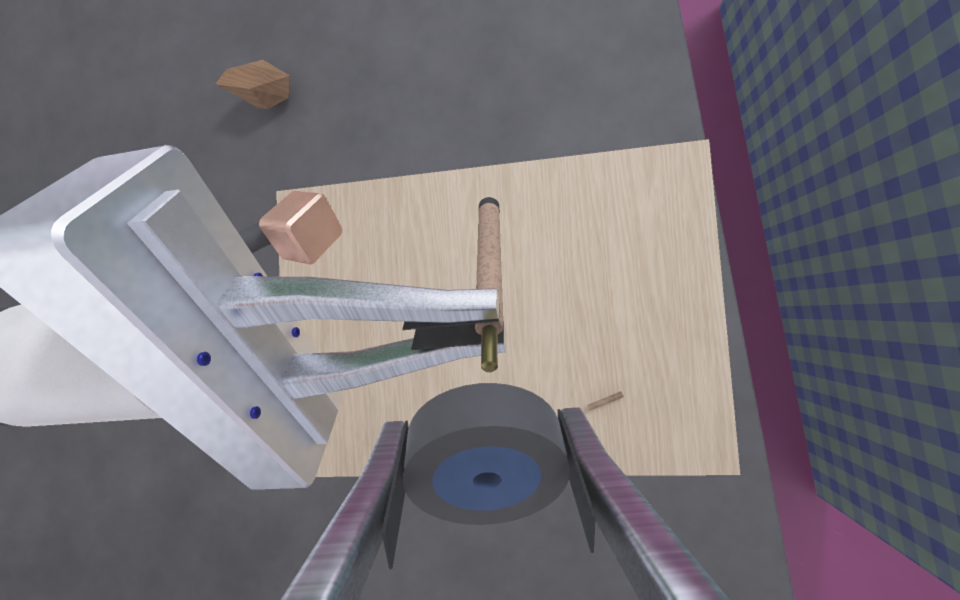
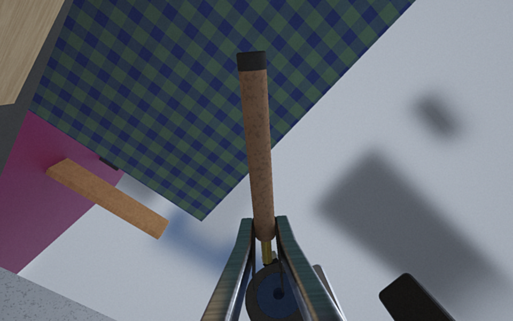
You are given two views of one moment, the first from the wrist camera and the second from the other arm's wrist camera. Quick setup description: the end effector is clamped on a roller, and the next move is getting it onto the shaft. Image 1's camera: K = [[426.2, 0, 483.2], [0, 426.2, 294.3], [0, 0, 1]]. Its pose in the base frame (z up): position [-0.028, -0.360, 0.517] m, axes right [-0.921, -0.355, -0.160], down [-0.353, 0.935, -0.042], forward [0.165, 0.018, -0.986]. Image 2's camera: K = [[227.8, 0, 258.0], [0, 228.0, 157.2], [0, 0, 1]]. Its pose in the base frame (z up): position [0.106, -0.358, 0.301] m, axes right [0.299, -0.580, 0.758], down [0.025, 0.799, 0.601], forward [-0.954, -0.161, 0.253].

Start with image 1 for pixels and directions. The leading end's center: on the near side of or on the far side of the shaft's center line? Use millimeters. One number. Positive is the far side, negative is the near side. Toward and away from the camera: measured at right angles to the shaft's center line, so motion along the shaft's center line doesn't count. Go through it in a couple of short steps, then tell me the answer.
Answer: Image 1: leading end at [484, 434], shaft at [489, 369]
Image 2: leading end at [278, 293], shaft at [267, 261]
Let g be the gap along the axis, d the offset away from image 1's camera, and s the offset to the right in image 1
s ≈ -1.6 mm
In image 1 it looks 18.2 mm out along the axis: 0.79 g + 0.62 d = 18.2
In image 2 it looks 5.2 mm across the axis (right is positive): -0.99 d - 0.16 s = 5.2
Solving: g = 27.0 mm, d = -5.0 mm
=> -5.0

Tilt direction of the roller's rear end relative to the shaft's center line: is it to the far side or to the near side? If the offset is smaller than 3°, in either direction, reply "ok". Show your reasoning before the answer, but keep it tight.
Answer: If it were straight, the roller would be seen about 60° from end-on
It's seen about 52° from end-on
Its rear end leans 60 - 52 = 8° to the near side, so its leading end points to the far side
=> near side

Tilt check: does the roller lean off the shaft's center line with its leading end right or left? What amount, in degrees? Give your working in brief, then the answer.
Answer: Leading end at [484, 434]
10 mm back along its center line: [486, 465]
If it were straight, that would be at [483, 468]
The difference has a component of 2.3 px right
At about 3.76 px/mm, that's 2.3 / 3.76 = 0.6 mm
Its rear end leans asin(0.6 / 10) = 3° that way, so its leading end points left
=> 3° left
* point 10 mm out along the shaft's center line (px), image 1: [489, 394]
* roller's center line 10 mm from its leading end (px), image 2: [281, 302]
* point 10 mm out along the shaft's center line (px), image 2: [268, 273]
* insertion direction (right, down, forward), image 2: [-0.07, -0.91, -0.41]
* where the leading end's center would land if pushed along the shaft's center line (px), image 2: [276, 261]
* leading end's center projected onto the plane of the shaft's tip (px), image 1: [484, 359]

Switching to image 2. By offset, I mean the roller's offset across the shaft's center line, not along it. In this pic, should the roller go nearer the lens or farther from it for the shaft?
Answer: Farther

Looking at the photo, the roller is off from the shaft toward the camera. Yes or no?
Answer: Yes
